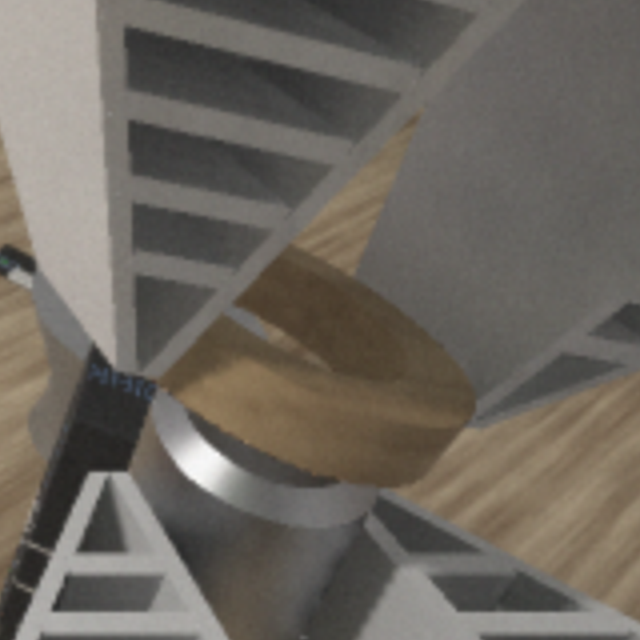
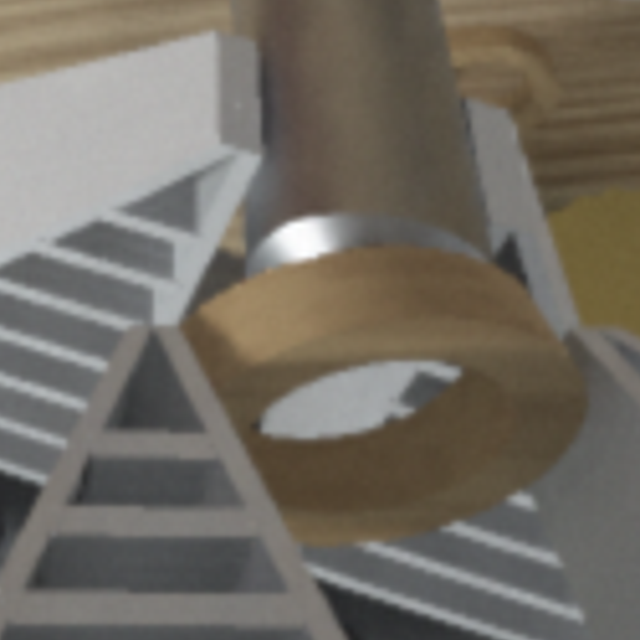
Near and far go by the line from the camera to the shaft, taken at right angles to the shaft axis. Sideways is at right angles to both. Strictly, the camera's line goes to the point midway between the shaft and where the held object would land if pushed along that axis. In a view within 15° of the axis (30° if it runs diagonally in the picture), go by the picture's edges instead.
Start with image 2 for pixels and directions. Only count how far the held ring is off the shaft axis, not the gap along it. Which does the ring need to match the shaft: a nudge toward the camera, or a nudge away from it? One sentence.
It needs a nudge away from the camera.
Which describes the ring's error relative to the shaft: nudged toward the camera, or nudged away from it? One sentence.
It's nudged toward the camera.
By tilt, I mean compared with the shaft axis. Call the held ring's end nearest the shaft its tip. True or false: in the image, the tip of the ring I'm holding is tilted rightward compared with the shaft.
False
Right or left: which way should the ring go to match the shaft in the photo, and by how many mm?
Right, 2.6 mm
